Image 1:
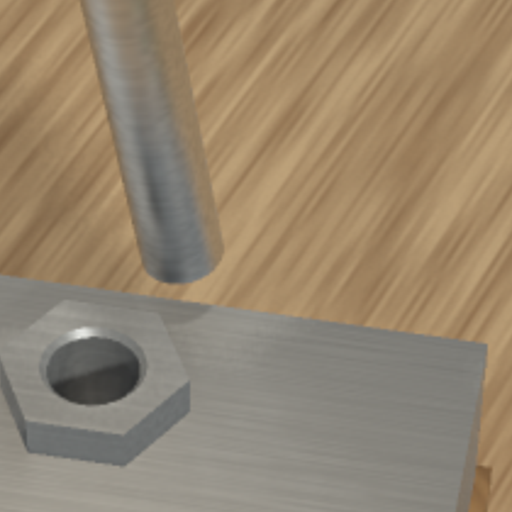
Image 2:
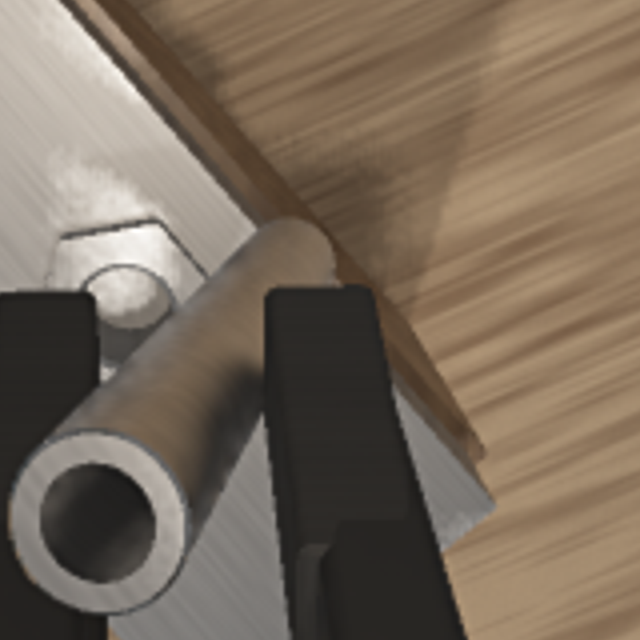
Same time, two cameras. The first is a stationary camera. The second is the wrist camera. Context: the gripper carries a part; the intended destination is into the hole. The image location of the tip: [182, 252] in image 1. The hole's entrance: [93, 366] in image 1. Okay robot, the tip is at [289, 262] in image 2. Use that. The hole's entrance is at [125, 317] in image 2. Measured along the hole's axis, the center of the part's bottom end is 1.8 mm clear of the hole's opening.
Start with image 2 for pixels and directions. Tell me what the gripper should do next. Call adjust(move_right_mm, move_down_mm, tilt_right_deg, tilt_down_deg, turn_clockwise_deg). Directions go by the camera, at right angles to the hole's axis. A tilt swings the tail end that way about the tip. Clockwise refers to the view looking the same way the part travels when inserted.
adjust(-18.4, 7.0, 8, 3, 0)

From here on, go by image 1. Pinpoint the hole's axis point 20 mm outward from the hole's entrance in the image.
[87, 240]

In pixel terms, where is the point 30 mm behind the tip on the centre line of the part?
[142, 69]

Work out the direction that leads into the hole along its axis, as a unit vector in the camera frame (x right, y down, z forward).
[-0.01, 0.62, 0.78]

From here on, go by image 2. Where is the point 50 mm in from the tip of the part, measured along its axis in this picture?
[239, 330]

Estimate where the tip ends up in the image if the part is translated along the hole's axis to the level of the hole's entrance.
[288, 259]

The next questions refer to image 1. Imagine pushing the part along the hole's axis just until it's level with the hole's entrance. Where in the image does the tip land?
[182, 263]

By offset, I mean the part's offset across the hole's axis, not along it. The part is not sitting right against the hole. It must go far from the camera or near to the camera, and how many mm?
Near to the camera, by 16.5 mm.

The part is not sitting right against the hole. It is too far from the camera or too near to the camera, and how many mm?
Too far from the camera, by 16.5 mm.
